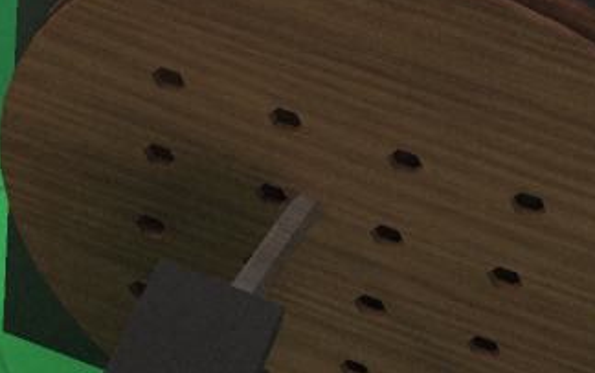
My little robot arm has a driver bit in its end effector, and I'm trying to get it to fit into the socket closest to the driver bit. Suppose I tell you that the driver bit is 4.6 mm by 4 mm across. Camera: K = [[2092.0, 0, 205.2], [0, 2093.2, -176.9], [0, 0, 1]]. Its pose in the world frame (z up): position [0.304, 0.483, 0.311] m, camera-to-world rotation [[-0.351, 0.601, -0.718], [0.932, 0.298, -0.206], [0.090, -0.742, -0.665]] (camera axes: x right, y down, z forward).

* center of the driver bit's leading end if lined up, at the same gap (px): [270, 200]
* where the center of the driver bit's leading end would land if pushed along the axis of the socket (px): [308, 202]

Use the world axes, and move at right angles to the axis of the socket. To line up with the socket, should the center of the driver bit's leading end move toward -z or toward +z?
-z
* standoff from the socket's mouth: 1 mm

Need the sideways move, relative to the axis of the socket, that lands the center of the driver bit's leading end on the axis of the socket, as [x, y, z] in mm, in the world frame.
[0.0, -5.4, -1.4]

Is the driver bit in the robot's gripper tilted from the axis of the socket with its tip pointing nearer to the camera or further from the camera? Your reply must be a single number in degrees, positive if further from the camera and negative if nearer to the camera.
17

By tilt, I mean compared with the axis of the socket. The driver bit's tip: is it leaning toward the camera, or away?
away

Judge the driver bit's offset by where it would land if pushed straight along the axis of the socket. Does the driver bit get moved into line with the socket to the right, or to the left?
left

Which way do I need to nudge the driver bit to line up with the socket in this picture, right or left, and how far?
Left, 5 mm

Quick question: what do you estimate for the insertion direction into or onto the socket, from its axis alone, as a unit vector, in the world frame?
[-1.00, 0.00, 0.00]
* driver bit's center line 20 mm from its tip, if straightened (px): [260, 313]
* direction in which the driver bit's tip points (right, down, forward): [0.38, -0.32, 0.87]
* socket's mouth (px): [272, 196]

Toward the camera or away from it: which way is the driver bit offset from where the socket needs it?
Toward
